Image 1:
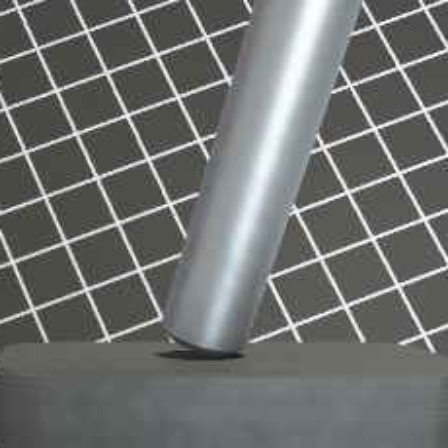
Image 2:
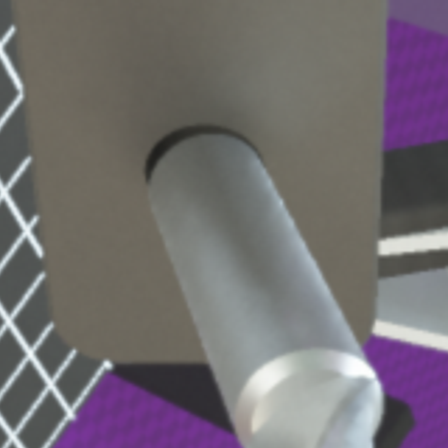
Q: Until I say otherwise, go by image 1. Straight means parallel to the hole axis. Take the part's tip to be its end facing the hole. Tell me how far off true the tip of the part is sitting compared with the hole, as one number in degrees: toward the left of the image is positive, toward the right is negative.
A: 15°

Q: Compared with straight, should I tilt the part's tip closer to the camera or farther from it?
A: Closer to the camera.

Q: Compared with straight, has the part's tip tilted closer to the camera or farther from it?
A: Farther from the camera.
